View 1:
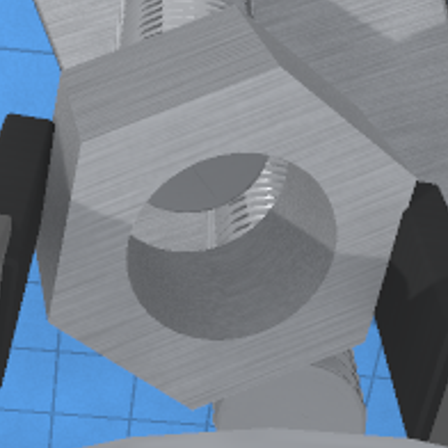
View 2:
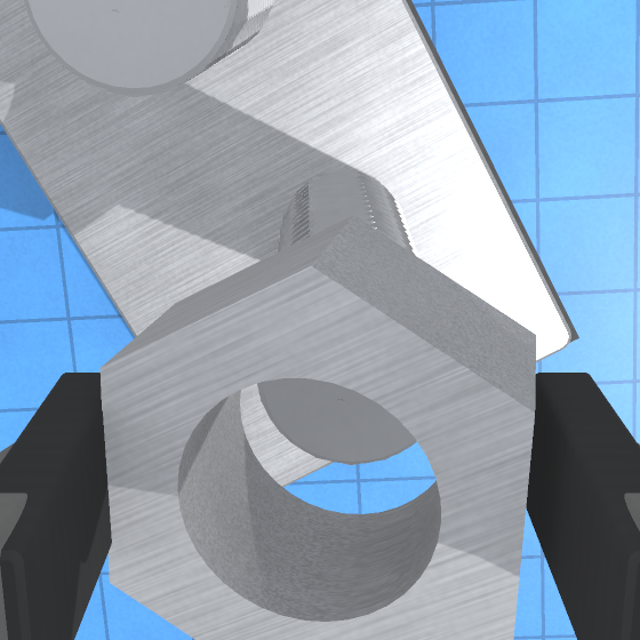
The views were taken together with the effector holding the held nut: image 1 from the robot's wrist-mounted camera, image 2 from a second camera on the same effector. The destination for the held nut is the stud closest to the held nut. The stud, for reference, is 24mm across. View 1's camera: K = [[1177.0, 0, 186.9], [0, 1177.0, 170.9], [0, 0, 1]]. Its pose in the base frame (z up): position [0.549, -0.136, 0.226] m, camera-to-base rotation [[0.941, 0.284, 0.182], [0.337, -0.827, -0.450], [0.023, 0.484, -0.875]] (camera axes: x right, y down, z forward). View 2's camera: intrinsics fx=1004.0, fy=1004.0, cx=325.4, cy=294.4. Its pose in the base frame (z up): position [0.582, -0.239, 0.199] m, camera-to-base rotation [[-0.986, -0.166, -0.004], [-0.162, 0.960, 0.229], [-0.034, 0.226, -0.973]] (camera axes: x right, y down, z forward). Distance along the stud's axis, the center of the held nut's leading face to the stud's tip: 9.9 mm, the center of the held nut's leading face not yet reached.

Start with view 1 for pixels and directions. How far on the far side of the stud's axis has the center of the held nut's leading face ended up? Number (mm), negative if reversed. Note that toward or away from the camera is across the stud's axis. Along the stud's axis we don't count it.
0
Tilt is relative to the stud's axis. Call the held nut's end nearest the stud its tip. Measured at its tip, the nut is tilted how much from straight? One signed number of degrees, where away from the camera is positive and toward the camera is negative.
-2°
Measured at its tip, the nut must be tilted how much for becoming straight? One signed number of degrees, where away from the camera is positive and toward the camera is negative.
+2°
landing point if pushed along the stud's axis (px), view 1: (195, 138)
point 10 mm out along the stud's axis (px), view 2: (356, 411)
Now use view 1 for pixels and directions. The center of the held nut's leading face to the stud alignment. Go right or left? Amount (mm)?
1 mm left
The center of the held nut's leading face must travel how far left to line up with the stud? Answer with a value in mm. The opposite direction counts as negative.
+1
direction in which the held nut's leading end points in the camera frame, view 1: [-0.20, -0.44, 0.87]
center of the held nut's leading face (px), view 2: (347, 414)
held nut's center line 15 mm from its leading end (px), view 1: (222, 226)
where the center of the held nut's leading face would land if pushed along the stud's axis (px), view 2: (345, 380)
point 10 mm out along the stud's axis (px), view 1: (187, 170)
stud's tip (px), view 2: (354, 377)
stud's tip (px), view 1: (187, 139)
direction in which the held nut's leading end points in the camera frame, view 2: [0.20, -0.29, 0.94]
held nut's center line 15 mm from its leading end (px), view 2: (318, 476)
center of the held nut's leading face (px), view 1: (195, 169)
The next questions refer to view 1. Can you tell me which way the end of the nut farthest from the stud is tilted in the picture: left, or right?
Right
